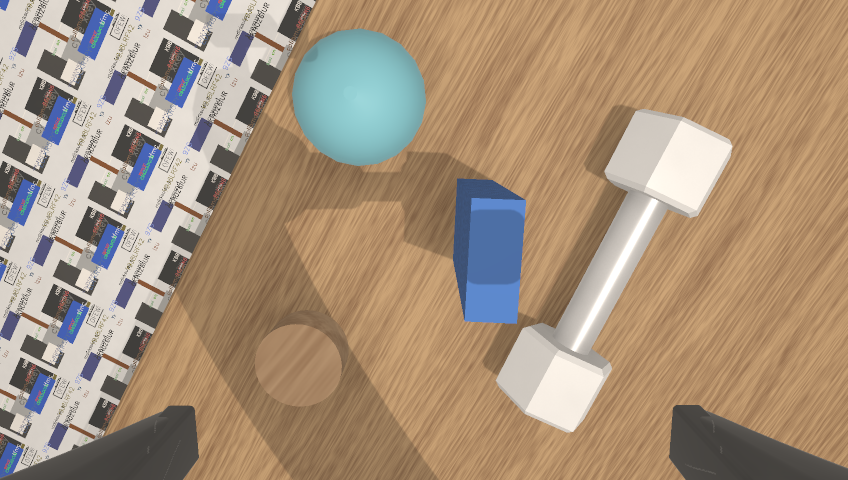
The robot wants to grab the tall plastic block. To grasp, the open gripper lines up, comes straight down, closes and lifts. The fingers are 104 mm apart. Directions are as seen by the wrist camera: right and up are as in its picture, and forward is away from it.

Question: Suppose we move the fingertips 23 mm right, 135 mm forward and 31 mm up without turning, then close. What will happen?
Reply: It's held firmly, and lifts cleanly.

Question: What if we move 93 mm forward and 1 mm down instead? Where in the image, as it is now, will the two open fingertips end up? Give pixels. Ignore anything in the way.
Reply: (296, 350) and (562, 350)

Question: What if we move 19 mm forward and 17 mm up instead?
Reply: (228, 340) and (636, 339)

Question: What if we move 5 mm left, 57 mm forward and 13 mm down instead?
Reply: (253, 411) and (573, 410)
